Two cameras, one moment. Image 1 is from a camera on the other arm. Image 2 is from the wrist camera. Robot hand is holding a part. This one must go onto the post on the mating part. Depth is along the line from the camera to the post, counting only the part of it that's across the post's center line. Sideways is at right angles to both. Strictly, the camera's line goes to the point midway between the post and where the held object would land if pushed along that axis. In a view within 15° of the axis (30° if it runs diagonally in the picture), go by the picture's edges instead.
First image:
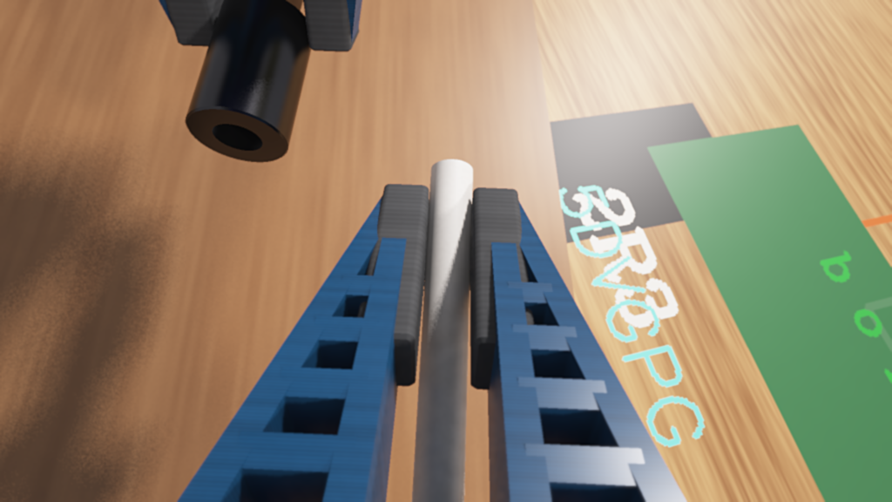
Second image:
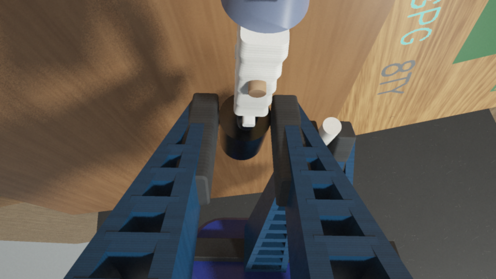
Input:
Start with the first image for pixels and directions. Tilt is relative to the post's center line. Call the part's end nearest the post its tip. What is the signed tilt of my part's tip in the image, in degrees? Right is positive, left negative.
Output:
-3°
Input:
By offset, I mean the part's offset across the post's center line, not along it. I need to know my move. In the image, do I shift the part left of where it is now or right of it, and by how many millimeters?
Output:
Right of it, 34 mm
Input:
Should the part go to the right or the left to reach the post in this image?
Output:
The right
